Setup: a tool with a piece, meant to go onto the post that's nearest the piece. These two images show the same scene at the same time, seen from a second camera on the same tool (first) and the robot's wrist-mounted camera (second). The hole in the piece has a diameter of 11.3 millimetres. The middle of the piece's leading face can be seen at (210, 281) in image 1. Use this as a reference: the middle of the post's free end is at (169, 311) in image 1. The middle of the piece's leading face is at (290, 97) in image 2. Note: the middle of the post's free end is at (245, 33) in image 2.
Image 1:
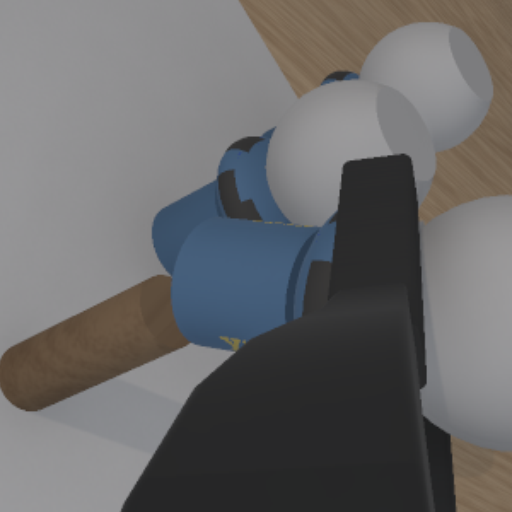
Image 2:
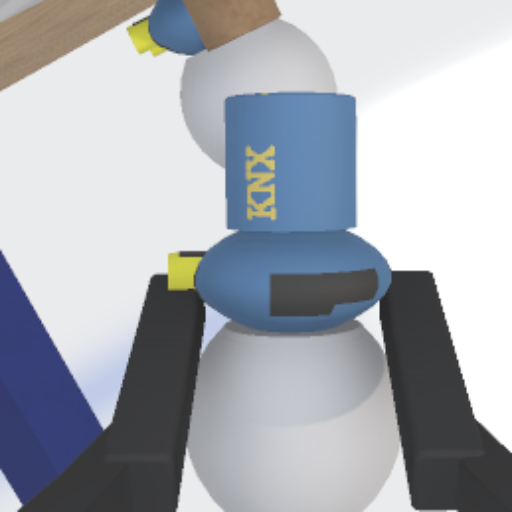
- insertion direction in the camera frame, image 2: [-0.43, -0.88, -0.19]
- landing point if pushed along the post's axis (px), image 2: (256, 28)
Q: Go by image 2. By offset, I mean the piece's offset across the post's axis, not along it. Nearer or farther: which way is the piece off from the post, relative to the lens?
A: Nearer
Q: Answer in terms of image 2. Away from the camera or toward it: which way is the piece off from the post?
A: toward
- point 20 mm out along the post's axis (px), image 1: (280, 259)
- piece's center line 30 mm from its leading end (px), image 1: (422, 309)
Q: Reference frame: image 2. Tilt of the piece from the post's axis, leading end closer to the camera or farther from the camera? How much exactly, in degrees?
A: farther, 9 deg
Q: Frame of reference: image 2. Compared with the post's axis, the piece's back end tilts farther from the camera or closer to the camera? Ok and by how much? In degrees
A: closer, 9 deg
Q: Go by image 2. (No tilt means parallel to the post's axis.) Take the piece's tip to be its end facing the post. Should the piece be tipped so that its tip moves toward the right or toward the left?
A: Its tip should move toward the left.
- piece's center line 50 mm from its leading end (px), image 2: (294, 484)
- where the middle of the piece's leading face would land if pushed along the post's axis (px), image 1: (158, 305)
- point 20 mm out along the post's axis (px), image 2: (312, 173)
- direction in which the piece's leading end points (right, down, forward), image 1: [-0.91, -0.07, 0.41]
